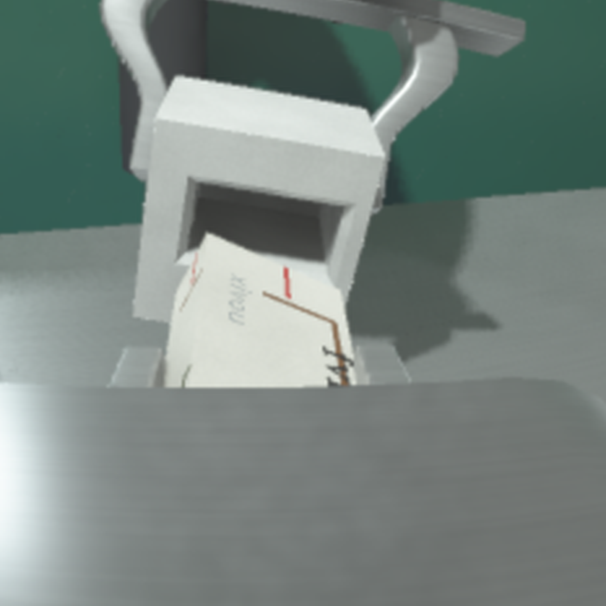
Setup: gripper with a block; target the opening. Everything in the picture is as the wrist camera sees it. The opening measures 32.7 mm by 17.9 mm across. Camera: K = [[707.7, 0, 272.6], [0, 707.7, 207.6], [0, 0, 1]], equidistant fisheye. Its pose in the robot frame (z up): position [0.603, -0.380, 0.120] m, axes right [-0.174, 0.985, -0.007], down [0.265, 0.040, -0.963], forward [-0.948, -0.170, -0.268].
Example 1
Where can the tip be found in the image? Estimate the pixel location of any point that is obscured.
(258, 289)
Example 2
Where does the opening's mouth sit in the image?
(264, 234)
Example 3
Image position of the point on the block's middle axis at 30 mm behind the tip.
(259, 382)
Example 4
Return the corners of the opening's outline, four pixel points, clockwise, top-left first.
(196, 185), (345, 210), (327, 279), (185, 257)
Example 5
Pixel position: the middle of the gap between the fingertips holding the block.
(259, 377)
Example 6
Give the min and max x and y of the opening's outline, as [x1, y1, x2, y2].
[185, 185, 345, 279]
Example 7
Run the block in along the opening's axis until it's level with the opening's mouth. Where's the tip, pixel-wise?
(259, 256)
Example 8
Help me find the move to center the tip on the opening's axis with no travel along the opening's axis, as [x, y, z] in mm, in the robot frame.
[0.8, 1.3, 5.6]
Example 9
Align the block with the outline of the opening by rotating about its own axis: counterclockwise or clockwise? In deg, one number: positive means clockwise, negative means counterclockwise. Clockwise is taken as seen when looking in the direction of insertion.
-17
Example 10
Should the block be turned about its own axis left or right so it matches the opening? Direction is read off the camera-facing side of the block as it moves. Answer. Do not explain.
Left
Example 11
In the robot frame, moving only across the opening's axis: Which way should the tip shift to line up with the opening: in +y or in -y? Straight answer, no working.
+y
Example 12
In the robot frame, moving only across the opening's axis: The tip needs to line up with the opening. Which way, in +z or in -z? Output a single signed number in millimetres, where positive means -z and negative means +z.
-5.6
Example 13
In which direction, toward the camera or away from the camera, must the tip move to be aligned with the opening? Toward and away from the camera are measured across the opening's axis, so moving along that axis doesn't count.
Toward
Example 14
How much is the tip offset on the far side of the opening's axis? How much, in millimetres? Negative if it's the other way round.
5.7
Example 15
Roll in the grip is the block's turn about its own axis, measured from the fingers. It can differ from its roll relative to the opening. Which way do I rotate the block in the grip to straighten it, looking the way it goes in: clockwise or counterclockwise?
counterclockwise
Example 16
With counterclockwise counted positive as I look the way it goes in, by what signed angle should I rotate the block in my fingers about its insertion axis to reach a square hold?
27°
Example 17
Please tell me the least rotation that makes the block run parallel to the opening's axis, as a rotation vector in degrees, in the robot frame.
[0, 0, -1]
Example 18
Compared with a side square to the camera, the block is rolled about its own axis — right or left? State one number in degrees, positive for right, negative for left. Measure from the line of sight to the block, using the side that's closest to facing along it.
27
